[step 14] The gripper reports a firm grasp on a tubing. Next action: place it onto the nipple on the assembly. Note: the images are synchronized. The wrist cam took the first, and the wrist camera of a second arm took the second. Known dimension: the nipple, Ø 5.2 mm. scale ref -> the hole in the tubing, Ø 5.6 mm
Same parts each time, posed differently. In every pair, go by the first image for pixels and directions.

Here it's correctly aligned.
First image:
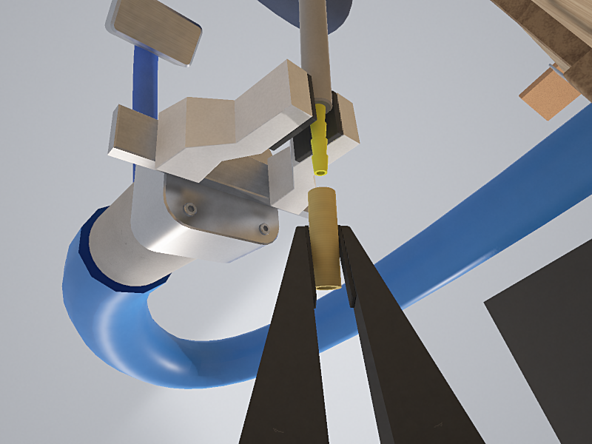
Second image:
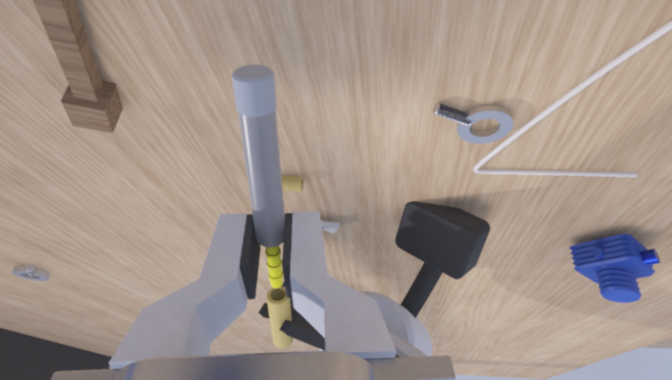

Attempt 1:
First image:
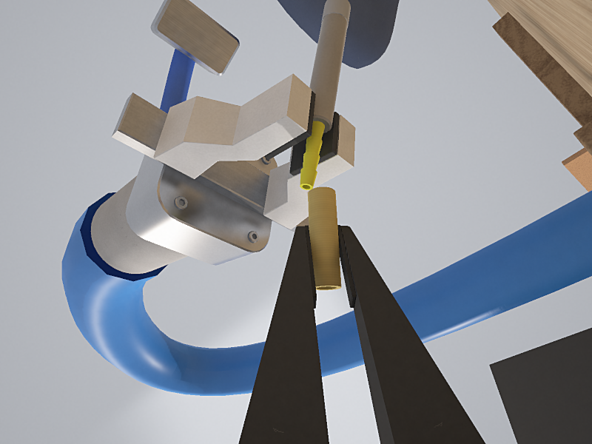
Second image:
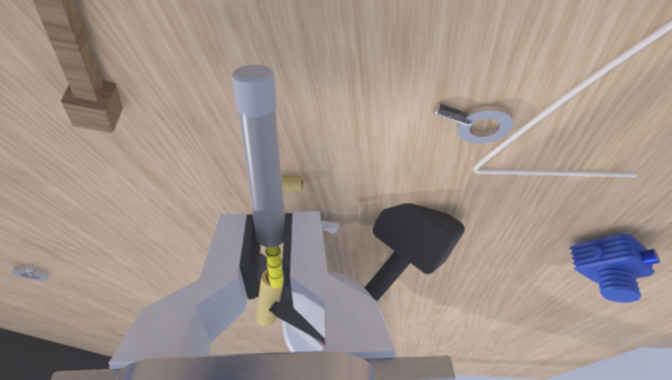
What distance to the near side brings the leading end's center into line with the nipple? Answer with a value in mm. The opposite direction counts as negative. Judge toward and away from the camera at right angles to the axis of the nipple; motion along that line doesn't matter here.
-2.4
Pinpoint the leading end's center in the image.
(321, 192)
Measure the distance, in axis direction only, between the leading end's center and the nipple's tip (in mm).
2.1 mm

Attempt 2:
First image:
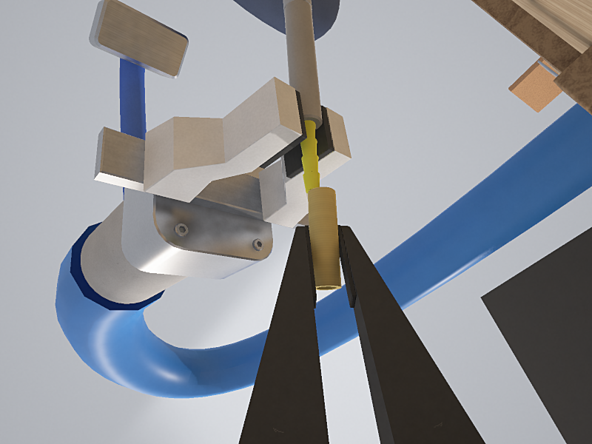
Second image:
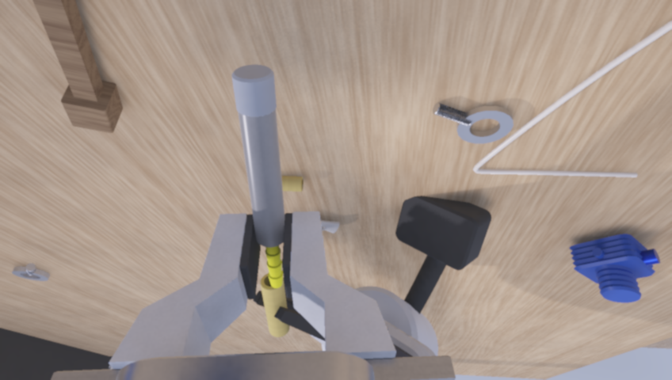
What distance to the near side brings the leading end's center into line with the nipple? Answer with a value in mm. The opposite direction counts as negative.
0.3
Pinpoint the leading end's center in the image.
(321, 192)
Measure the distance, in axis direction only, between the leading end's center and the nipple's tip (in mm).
0.3 mm

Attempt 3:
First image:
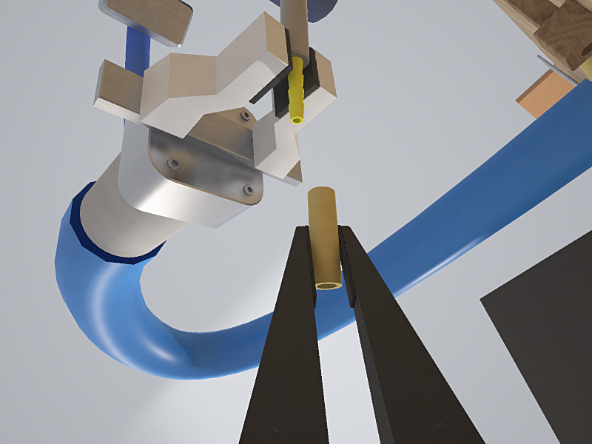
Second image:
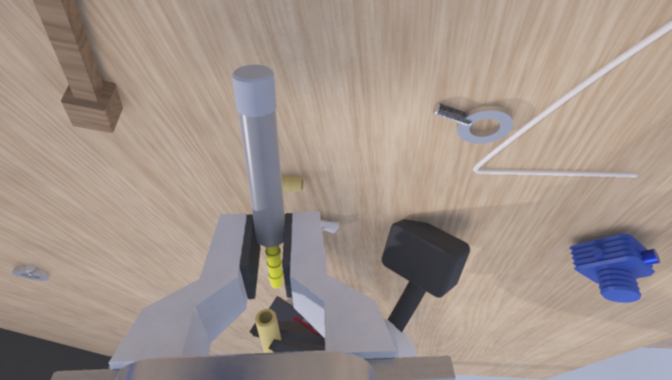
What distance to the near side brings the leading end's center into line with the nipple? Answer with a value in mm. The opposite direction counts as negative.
2.6
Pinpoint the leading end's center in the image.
(321, 192)
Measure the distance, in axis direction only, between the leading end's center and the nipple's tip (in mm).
23.9 mm

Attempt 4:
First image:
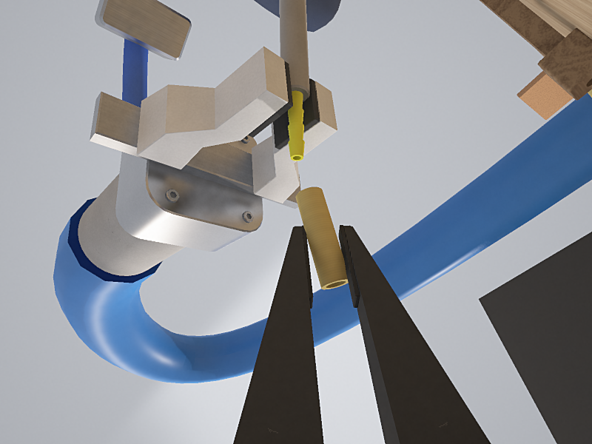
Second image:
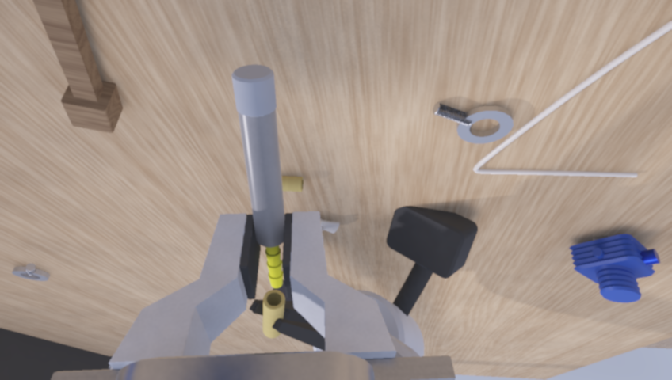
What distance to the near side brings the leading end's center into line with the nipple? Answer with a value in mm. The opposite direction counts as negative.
-0.4
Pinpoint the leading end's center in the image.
(308, 193)
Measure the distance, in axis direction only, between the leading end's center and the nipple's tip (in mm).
12.1 mm
